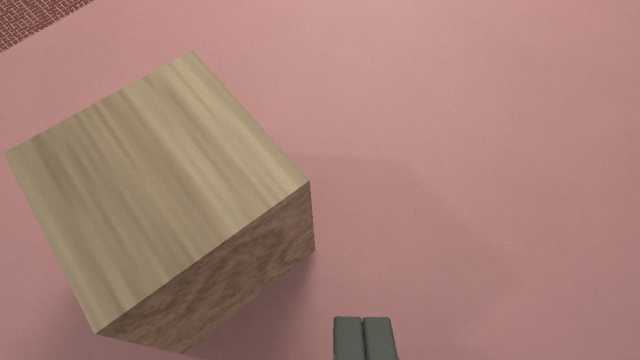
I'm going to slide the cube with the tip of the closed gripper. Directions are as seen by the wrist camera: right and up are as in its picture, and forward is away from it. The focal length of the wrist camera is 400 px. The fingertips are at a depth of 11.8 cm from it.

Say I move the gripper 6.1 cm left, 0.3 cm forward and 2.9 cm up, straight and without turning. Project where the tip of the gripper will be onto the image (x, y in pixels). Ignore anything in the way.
[157, 228]

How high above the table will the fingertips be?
3.6 cm

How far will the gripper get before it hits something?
About 3.1 cm
